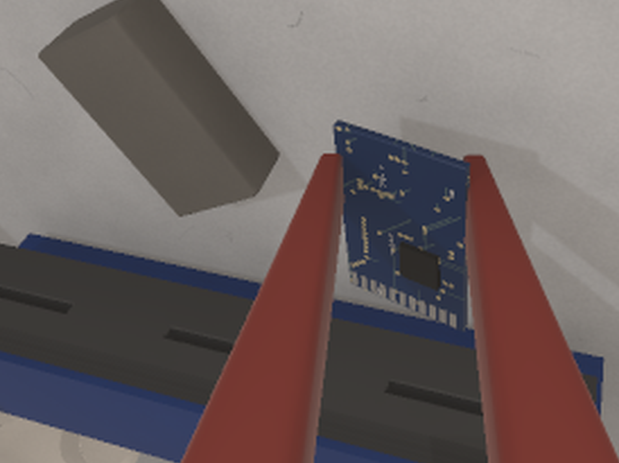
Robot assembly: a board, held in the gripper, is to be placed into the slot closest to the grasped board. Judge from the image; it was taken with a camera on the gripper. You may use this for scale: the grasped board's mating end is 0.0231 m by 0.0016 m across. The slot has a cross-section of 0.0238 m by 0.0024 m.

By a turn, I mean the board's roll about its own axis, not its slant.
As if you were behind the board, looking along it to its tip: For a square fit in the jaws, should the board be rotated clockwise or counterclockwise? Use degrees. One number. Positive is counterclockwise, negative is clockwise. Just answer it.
27
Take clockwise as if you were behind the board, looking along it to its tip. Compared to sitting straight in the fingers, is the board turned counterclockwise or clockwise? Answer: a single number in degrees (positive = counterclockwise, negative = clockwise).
-27
